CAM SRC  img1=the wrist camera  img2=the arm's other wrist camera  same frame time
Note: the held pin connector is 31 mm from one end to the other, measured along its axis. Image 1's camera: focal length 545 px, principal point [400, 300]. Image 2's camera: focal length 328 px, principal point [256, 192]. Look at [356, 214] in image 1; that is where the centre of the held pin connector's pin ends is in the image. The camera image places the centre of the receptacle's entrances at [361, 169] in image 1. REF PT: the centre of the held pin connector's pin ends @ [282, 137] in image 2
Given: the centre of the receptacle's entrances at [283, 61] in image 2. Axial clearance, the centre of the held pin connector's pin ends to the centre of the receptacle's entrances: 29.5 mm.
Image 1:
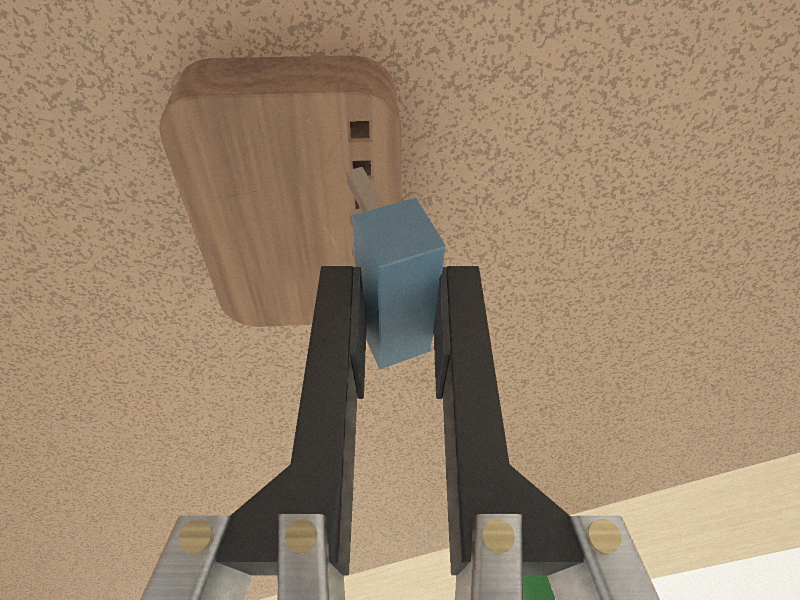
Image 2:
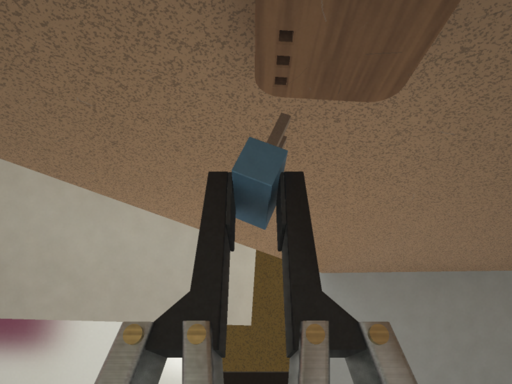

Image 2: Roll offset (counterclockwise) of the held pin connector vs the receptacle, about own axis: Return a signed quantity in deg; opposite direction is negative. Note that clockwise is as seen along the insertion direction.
0
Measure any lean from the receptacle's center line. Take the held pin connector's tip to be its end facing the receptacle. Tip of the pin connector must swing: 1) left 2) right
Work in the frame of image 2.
1
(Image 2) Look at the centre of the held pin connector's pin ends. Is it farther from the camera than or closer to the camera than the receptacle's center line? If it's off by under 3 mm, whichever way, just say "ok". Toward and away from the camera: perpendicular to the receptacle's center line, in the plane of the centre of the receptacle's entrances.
farther
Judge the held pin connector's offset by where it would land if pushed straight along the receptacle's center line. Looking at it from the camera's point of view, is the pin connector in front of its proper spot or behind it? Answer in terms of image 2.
behind
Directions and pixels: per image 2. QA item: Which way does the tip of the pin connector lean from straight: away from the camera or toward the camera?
The tip leans 8° away from the camera.
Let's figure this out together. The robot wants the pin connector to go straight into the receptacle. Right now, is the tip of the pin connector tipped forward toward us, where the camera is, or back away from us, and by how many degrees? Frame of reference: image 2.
Back away from us, 8 degrees.
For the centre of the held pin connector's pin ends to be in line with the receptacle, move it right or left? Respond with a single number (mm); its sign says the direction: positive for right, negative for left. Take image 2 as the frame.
-0.9
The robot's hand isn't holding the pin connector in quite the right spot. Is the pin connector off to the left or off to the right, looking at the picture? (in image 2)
It's off to the right.
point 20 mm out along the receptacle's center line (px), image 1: [363, 215]
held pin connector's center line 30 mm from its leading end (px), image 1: [407, 313]
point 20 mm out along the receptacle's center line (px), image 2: [281, 104]
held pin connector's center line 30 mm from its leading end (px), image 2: [251, 202]
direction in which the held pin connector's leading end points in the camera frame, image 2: [0.39, -0.82, 0.42]
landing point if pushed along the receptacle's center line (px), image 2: [284, 75]
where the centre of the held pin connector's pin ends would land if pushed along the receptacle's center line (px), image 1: [355, 145]
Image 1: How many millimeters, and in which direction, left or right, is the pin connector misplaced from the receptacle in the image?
1.6 mm, left
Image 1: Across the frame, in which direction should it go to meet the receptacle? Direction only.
right
